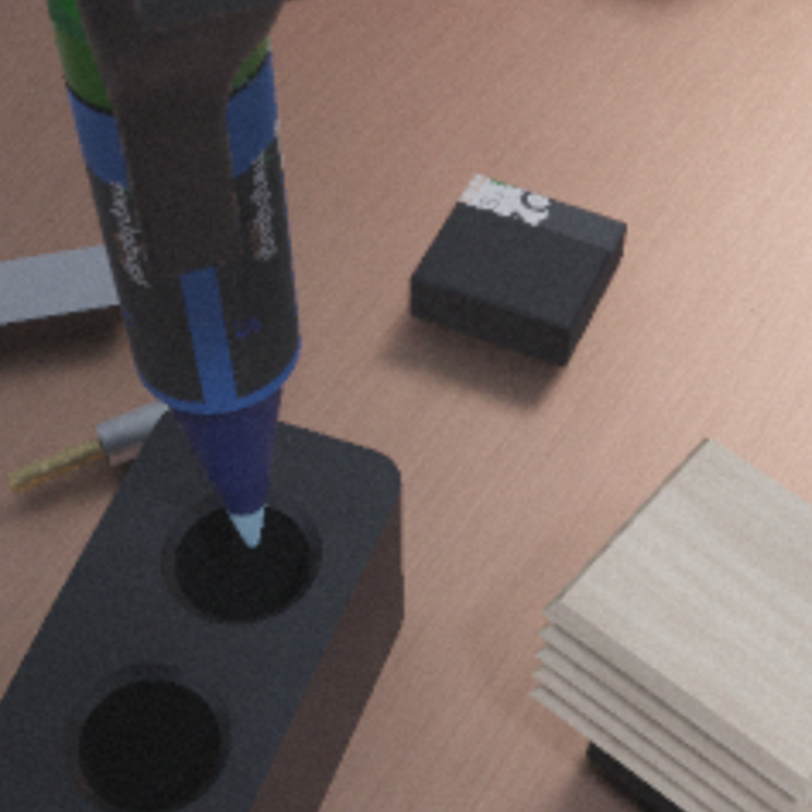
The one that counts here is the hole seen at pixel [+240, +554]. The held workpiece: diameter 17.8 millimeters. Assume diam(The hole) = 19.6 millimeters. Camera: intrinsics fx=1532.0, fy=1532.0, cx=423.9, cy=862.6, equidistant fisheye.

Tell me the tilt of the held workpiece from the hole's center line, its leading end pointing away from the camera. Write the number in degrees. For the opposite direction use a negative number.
0
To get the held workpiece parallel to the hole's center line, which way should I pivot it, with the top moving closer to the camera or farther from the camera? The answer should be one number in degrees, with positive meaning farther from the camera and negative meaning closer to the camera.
0
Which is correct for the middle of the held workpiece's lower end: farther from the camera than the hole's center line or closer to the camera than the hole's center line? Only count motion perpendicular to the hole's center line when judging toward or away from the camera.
Closer
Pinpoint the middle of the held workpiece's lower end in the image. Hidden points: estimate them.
[252, 540]
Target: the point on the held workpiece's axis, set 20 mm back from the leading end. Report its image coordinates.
[235, 449]
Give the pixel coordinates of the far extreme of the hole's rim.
[230, 498]
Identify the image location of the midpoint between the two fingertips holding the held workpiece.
[165, 180]
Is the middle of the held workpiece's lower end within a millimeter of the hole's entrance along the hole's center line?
No
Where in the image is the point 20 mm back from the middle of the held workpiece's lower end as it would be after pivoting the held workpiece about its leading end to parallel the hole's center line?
[236, 448]
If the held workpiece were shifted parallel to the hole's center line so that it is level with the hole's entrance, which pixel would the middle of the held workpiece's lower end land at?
[265, 616]
